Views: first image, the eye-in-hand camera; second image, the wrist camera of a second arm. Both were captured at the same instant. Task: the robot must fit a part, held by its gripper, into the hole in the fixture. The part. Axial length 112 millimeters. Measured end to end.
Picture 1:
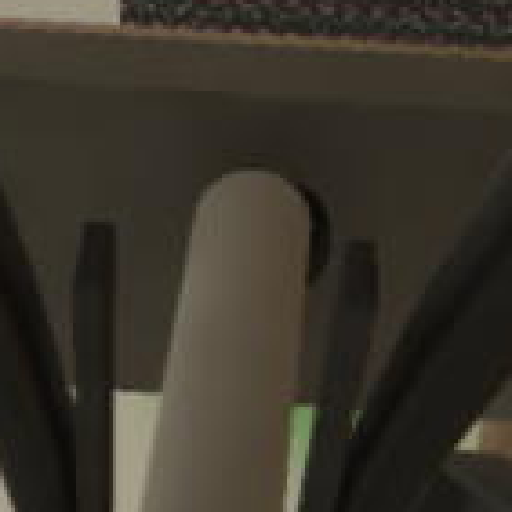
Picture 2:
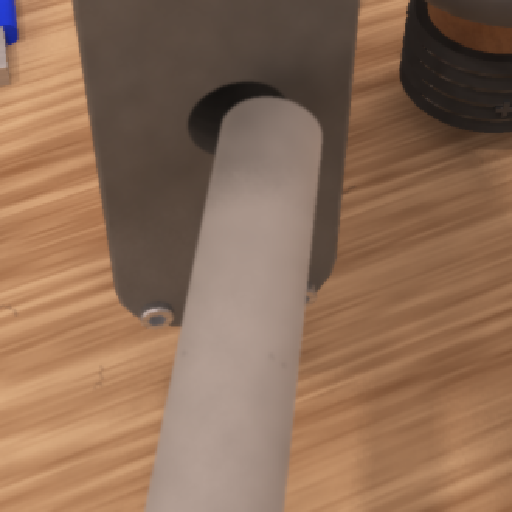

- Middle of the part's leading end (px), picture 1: (251, 225)
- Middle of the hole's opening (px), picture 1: (273, 242)
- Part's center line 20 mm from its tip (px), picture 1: (235, 343)
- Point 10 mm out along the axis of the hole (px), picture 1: (271, 268)
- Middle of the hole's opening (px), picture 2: (239, 120)
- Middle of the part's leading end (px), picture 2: (271, 134)
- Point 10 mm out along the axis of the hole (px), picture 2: (254, 179)
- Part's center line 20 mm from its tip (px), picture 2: (251, 267)
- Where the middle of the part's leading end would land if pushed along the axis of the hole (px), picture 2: (262, 103)
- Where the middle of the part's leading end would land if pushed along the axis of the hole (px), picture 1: (253, 212)
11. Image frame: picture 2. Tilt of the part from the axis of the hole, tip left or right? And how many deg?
17° right
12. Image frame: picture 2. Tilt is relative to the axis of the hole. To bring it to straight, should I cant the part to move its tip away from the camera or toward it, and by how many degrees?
Tip toward the camera, 5°
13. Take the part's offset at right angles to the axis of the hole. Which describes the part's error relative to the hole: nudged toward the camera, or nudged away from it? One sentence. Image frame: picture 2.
It's nudged toward the camera.
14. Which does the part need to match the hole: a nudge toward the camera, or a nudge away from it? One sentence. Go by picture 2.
It needs a nudge away from the camera.
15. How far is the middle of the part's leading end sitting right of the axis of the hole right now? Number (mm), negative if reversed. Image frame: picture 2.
3
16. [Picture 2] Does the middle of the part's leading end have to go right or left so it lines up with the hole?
Left
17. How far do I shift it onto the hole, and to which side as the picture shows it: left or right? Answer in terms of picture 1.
2 mm to the right
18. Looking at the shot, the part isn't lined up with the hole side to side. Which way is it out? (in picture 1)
Left
